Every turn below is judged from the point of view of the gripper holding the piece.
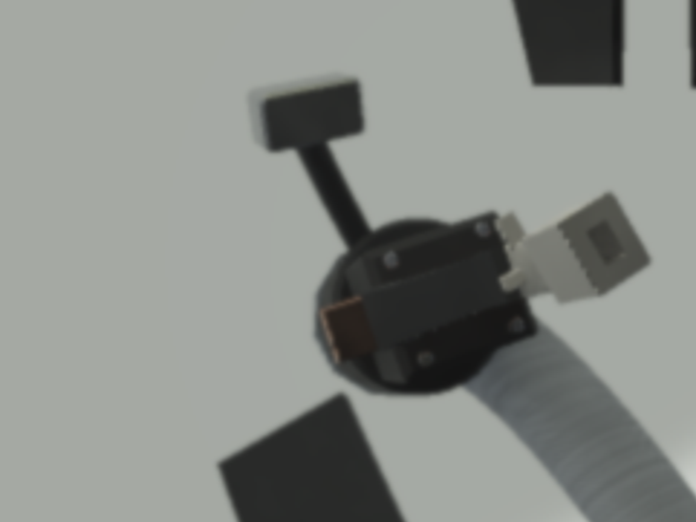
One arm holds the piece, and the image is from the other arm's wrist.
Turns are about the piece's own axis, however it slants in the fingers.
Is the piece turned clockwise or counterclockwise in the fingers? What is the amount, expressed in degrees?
clockwise, 12 degrees
